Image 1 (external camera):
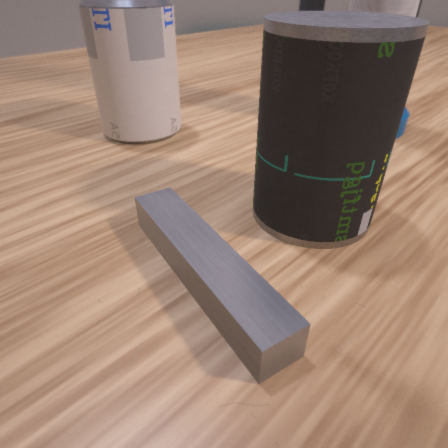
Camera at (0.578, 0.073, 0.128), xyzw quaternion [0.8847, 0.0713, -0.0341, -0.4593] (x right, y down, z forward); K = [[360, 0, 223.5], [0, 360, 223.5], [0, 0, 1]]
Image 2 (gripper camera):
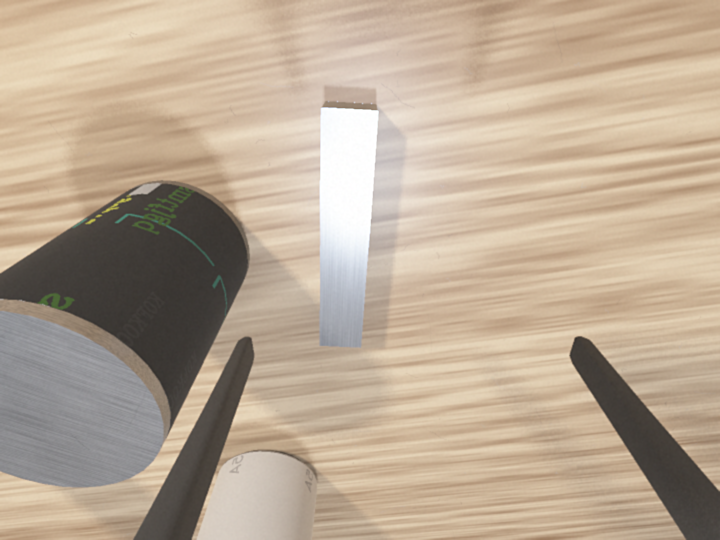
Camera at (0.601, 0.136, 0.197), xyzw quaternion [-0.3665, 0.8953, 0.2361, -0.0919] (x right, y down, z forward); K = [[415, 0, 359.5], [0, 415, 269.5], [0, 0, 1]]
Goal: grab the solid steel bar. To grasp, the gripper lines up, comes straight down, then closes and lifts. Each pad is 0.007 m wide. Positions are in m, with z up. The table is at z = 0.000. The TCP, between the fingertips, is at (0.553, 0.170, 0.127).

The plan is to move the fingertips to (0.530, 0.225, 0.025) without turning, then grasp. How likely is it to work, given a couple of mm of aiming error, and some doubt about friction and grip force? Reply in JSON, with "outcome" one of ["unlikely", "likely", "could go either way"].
{"outcome": "unlikely"}
